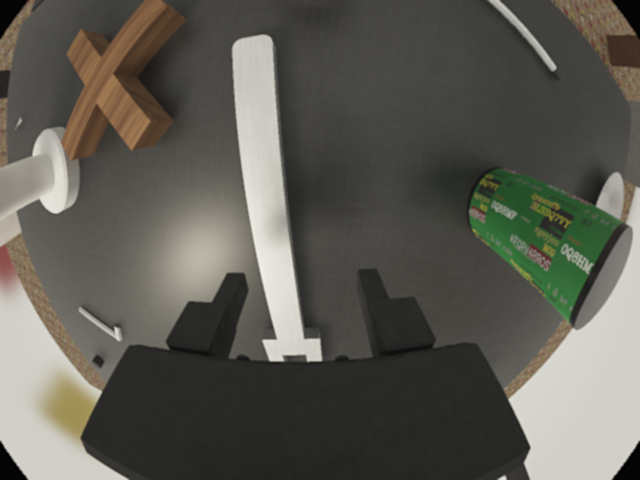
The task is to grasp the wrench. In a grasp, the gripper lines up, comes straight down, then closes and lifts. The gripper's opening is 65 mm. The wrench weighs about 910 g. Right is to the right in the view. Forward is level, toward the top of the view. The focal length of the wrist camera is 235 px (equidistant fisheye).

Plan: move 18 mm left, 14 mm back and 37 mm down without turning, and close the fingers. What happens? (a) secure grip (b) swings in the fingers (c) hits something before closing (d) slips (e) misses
a

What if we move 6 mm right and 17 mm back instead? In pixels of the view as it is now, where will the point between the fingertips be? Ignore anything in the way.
(311, 302)
